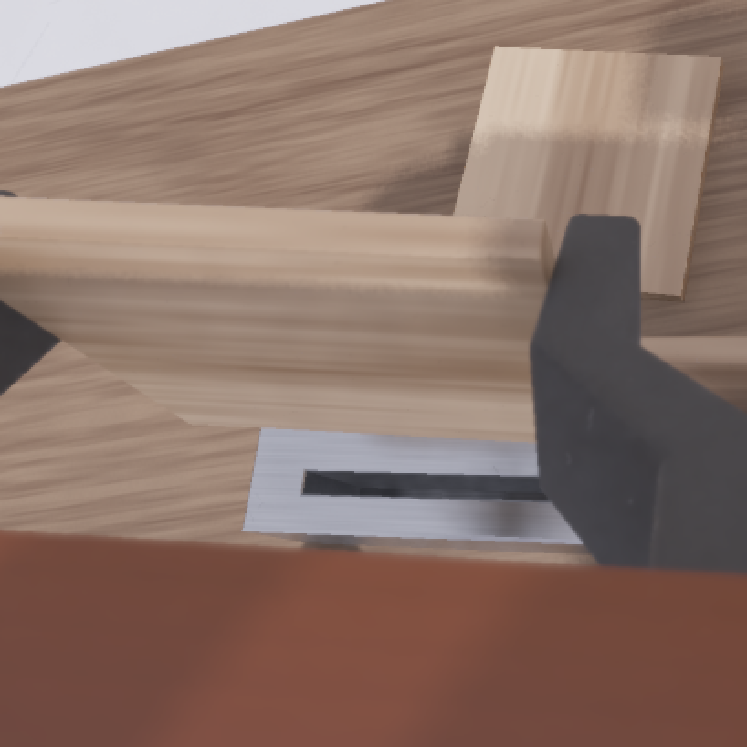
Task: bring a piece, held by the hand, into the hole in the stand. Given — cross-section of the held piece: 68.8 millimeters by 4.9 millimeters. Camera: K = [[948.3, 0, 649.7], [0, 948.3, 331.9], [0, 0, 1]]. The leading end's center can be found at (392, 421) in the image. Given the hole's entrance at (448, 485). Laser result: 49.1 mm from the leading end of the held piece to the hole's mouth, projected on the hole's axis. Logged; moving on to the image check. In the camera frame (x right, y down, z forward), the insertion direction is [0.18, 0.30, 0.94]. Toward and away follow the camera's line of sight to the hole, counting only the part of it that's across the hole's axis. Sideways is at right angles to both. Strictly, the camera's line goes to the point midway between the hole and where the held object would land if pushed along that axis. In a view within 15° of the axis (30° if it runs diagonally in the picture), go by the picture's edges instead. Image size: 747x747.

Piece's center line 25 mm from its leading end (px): (344, 367)
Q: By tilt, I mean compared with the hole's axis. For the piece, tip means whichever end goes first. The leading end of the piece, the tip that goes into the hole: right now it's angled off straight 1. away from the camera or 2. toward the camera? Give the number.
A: 1
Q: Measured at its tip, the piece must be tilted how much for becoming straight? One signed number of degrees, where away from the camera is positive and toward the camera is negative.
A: -6°
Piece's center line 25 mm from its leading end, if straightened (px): (316, 384)
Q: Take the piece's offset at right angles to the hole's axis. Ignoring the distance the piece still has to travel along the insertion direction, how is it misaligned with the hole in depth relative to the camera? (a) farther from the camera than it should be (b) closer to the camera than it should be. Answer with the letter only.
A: b
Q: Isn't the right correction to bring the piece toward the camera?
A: No
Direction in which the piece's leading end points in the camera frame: [0.03, 0.40, 0.92]
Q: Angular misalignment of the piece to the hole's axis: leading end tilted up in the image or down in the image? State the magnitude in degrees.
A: 9° down
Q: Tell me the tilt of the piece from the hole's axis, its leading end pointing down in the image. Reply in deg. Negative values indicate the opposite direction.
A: 9
